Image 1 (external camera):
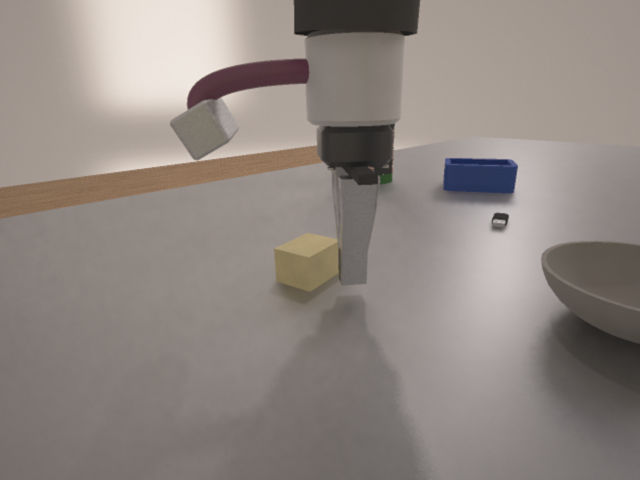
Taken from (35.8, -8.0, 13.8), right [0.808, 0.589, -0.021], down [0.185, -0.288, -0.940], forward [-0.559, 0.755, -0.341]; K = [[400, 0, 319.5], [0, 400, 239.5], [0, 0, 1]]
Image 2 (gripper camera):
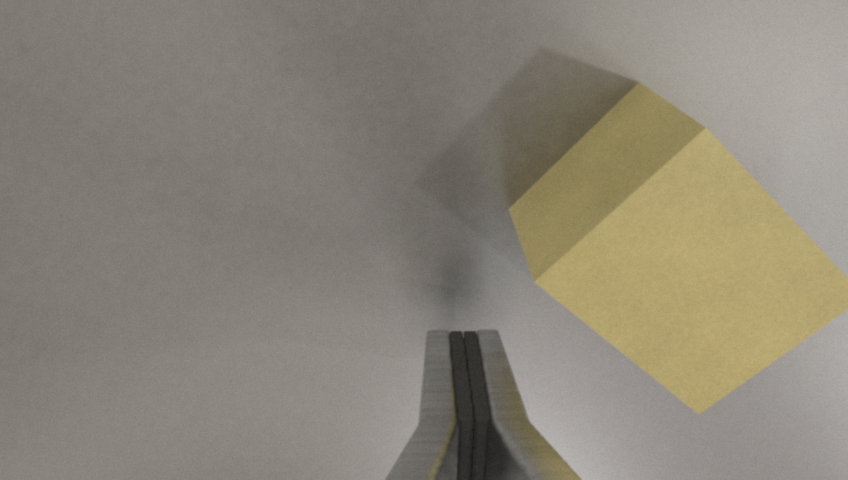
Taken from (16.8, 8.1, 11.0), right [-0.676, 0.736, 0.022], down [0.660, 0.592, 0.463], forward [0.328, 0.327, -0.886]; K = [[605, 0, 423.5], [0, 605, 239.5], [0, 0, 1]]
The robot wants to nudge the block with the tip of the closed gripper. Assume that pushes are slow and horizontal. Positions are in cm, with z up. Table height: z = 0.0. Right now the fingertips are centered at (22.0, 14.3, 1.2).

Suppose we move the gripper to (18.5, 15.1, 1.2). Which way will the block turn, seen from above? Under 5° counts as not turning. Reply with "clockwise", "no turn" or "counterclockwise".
no turn

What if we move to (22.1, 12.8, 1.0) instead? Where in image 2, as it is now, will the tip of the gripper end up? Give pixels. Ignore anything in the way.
(404, 323)

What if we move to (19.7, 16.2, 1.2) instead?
(608, 347)

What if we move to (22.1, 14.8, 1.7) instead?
(479, 399)
